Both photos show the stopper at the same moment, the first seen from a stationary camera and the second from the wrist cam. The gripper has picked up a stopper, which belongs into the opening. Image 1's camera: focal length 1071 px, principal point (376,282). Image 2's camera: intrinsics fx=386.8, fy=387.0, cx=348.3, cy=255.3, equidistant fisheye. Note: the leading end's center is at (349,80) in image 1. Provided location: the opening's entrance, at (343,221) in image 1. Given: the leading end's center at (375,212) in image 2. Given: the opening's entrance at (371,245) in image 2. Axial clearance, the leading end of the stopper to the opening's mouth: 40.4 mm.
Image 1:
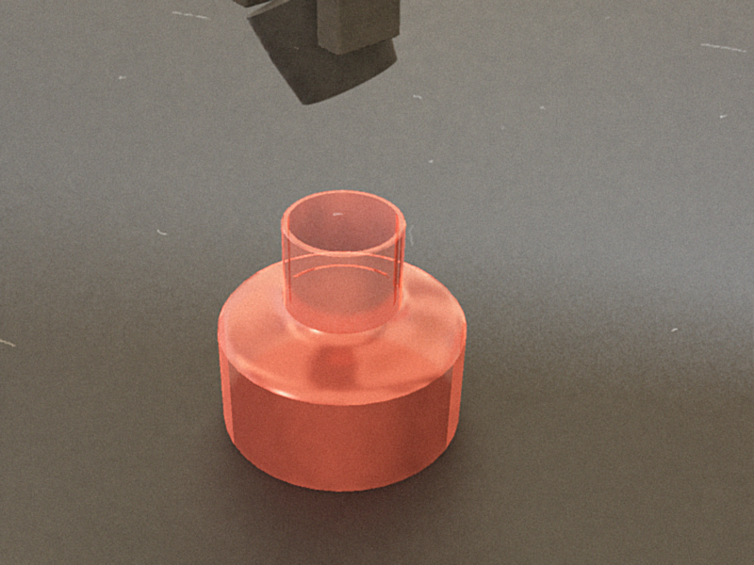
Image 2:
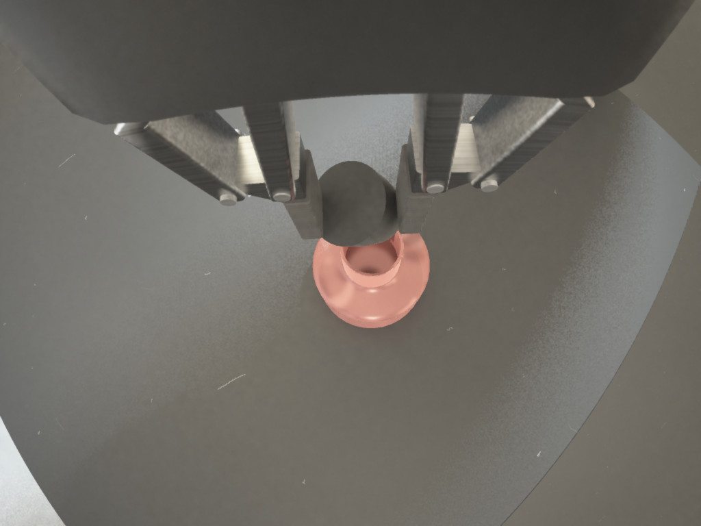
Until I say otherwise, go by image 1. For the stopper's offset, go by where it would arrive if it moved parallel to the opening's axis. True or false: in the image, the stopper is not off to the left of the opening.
True
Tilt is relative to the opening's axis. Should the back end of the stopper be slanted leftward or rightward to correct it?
It should be slanted rightward.
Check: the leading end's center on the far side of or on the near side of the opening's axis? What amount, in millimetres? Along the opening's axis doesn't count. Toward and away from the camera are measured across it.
near side, 0.5 mm
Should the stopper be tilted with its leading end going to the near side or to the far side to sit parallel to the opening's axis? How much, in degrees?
far side, 15 degrees
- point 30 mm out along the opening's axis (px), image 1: (344,118)
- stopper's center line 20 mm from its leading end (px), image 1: (313,3)
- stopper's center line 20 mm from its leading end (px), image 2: (351,204)
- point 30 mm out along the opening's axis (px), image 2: (372,223)
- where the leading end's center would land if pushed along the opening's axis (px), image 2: (373,244)
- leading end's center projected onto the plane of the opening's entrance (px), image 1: (347,222)
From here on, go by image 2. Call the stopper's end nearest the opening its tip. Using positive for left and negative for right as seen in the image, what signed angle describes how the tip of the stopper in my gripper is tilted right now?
-26°
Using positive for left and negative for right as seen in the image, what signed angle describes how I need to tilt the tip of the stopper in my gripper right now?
26°
